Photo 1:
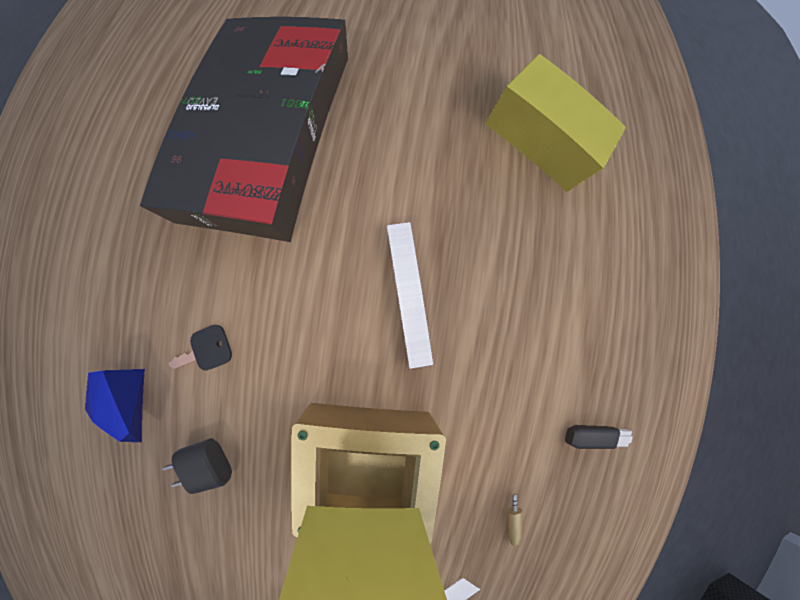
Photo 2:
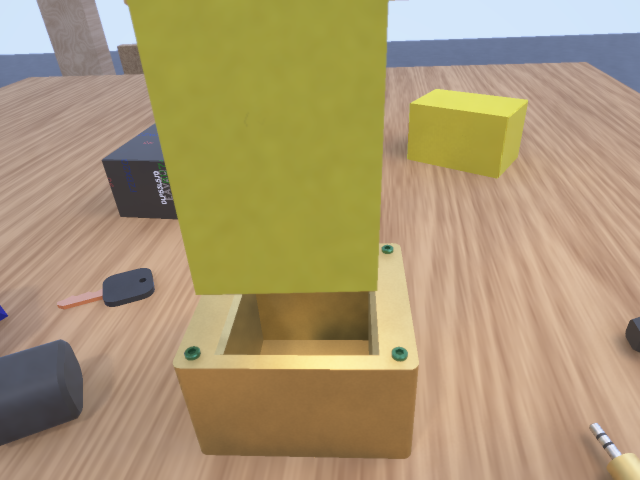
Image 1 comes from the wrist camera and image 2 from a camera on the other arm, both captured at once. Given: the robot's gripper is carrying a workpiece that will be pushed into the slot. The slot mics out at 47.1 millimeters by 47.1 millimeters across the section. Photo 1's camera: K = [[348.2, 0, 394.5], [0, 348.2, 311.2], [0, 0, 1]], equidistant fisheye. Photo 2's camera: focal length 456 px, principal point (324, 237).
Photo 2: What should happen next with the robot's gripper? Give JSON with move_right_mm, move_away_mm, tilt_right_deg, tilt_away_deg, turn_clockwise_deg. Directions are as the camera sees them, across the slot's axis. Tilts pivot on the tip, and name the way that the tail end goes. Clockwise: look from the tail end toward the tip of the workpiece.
{"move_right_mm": 1.8, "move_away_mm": 10.9, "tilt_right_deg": -1, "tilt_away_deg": 0, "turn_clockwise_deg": 3}
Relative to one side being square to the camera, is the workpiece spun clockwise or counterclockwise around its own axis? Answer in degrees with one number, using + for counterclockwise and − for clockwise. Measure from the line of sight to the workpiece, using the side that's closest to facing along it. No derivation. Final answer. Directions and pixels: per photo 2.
-6
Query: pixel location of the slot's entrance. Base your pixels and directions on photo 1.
(365, 497)
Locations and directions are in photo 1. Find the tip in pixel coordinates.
(363, 549)
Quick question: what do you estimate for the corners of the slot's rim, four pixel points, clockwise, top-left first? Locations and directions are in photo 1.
(320, 451), (416, 458), (407, 535), (318, 529)
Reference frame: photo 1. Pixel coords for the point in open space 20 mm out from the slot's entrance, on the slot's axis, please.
(364, 517)
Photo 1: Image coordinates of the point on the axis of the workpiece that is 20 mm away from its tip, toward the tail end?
(363, 578)
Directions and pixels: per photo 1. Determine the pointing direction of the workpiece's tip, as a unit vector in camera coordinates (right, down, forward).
[-0.08, 0.02, 1.00]
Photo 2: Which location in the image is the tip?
(292, 245)
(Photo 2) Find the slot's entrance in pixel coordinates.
(303, 300)
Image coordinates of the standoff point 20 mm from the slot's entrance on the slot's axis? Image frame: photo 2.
(298, 254)
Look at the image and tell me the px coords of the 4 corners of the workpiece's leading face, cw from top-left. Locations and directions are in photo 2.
(230, 210), (362, 207), (373, 291), (200, 295)
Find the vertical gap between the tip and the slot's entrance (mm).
30.8
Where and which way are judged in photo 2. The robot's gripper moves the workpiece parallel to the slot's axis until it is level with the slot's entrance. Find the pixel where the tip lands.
(300, 322)
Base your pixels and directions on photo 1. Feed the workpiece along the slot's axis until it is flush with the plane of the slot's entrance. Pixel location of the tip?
(364, 514)
